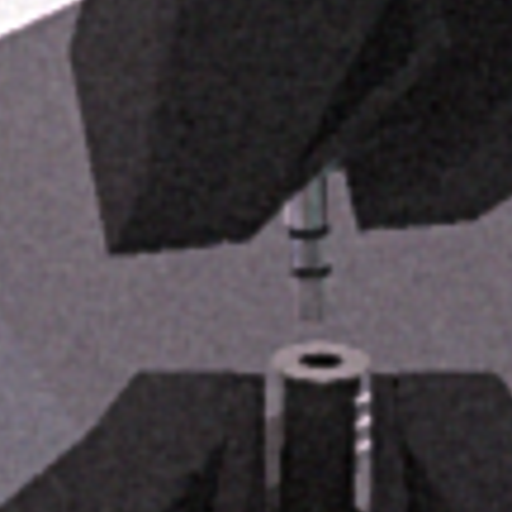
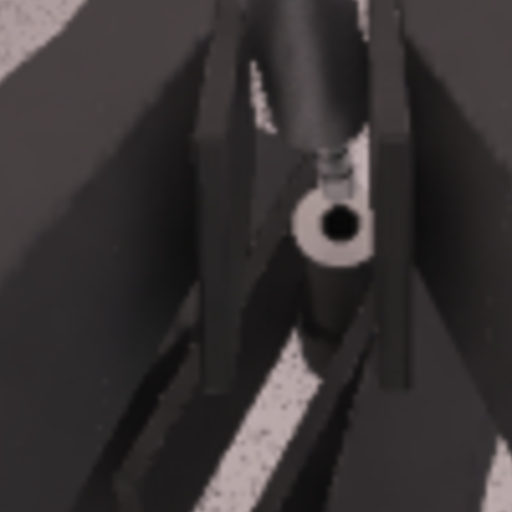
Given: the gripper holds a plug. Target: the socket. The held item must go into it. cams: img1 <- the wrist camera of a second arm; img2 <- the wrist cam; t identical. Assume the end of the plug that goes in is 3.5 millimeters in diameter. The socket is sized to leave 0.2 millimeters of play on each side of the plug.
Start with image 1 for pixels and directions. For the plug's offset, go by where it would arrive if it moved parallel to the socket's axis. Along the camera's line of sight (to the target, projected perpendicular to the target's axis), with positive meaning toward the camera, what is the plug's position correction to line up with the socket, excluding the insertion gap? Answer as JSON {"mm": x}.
{"mm": 1.5}

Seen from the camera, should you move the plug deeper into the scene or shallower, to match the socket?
Shallower

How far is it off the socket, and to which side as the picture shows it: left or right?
0.6 mm to the left

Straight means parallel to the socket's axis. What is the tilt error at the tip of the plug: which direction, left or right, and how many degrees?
Right, 4°

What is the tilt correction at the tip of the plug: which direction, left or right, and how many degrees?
Left, 4°
